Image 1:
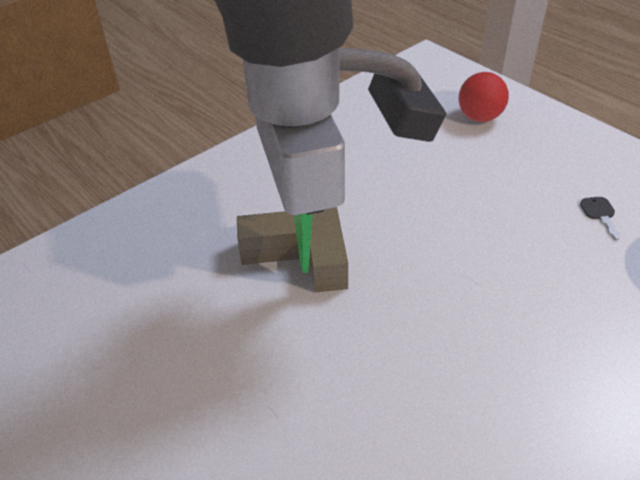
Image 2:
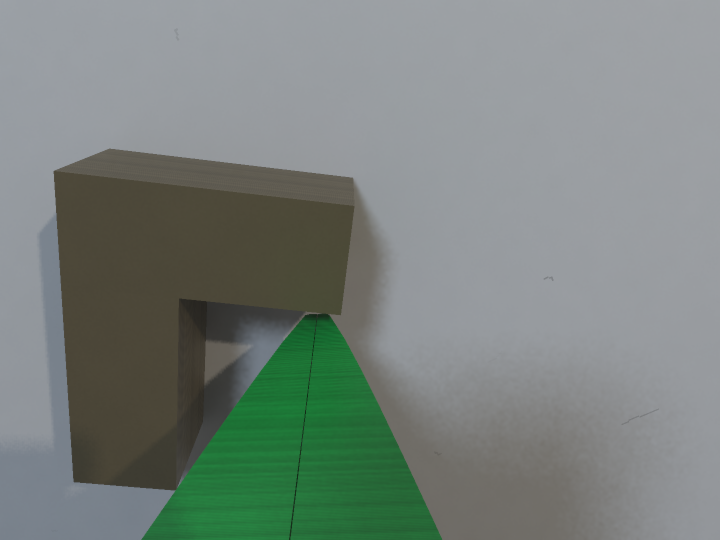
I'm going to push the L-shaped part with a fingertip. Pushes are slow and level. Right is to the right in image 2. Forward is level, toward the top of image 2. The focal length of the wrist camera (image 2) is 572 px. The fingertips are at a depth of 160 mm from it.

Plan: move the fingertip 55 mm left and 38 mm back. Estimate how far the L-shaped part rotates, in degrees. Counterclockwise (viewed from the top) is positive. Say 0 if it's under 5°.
-17
